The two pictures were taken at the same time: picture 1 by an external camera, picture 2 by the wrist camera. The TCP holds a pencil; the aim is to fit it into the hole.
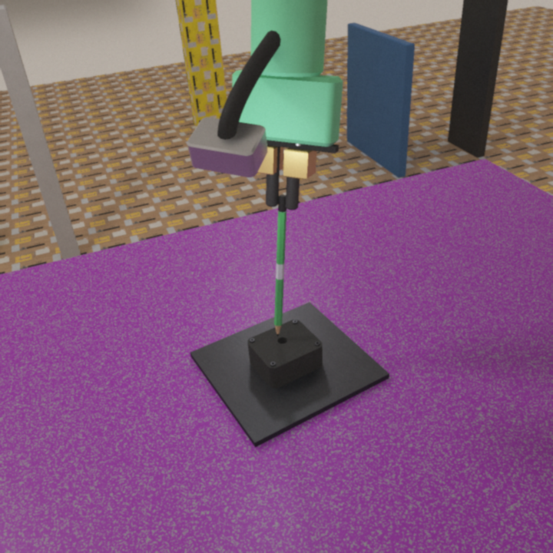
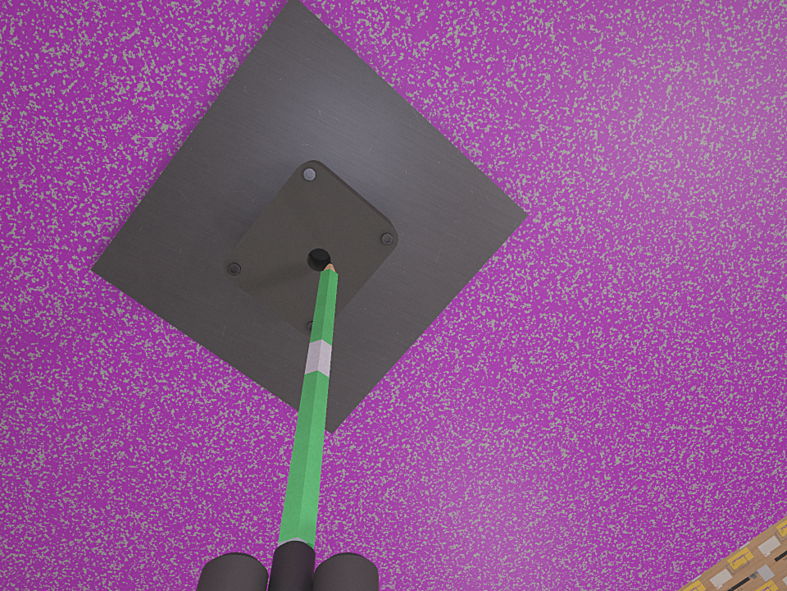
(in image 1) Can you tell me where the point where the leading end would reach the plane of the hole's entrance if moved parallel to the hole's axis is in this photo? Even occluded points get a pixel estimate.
(277, 339)
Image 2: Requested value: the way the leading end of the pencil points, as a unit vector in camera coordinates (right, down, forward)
[-0.06, -0.46, 0.88]
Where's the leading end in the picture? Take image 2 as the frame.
(330, 263)
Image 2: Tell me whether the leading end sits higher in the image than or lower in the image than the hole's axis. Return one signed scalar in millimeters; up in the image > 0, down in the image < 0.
-0.6
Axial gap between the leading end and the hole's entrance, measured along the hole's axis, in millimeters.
3.7 mm
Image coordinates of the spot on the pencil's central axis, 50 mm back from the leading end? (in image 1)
(279, 292)
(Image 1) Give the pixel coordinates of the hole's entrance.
(282, 340)
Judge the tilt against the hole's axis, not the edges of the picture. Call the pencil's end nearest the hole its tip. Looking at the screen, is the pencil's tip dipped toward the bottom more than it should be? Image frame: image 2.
No
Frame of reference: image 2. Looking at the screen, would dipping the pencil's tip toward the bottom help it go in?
Yes
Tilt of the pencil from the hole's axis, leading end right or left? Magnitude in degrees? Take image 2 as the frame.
right, 2 degrees
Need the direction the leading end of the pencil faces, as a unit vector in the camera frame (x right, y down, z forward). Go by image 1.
[-0.03, 0.91, 0.41]
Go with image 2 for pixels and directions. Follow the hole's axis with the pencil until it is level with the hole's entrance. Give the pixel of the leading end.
(330, 261)
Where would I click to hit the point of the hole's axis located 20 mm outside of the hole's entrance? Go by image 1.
(281, 325)
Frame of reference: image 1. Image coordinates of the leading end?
(277, 336)
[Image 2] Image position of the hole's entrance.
(318, 260)
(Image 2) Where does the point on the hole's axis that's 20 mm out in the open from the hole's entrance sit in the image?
(316, 271)
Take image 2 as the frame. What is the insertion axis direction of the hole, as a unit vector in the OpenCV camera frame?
[-0.09, -0.28, 0.96]
